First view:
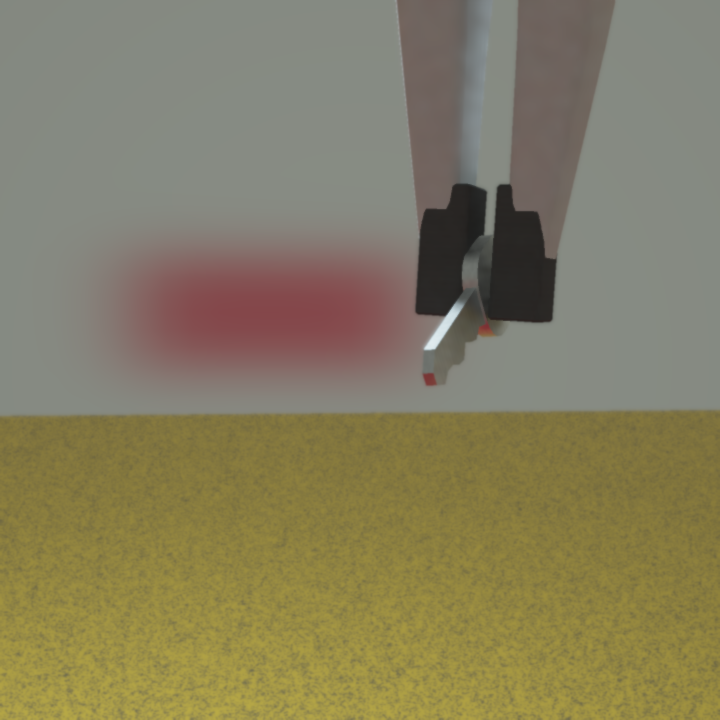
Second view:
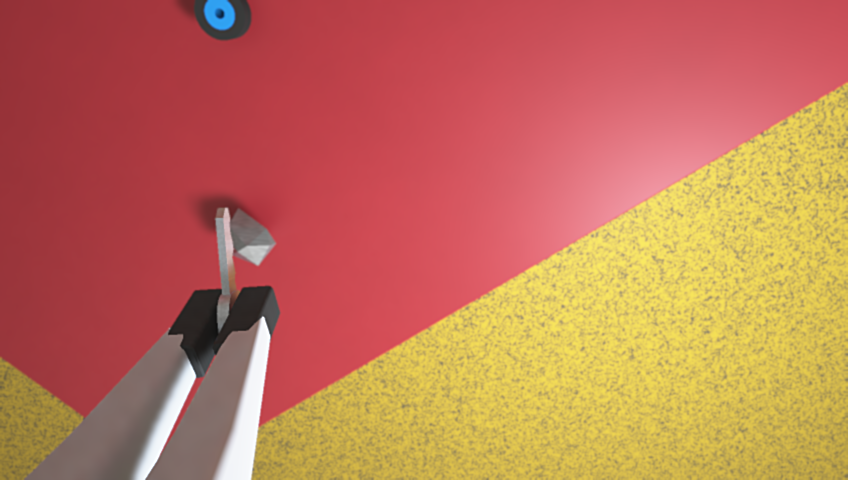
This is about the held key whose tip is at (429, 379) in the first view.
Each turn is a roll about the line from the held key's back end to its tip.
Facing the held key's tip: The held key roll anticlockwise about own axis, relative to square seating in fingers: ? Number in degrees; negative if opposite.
9
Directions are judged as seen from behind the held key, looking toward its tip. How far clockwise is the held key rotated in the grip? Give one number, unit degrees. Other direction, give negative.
9
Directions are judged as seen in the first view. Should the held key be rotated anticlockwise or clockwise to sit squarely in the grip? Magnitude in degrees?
clockwise, 9 degrees
